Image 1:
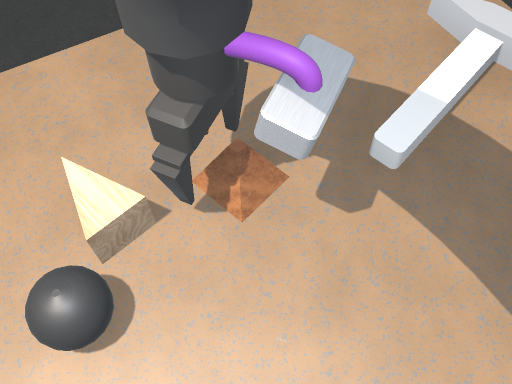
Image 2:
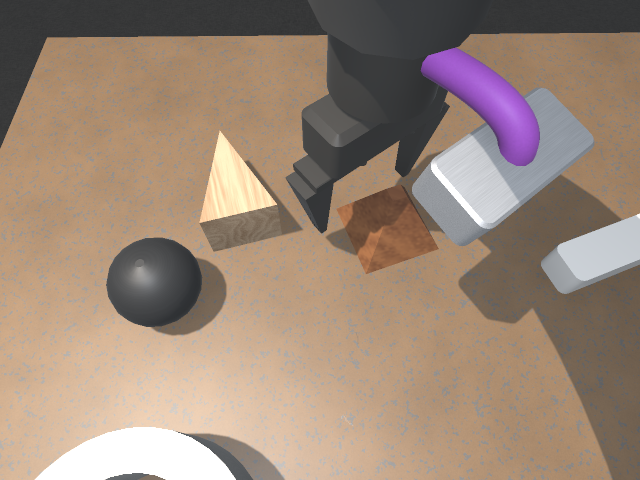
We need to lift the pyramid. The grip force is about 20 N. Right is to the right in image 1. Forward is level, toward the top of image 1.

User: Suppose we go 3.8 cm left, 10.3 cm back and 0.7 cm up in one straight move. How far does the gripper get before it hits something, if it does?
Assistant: About 1.9 cm
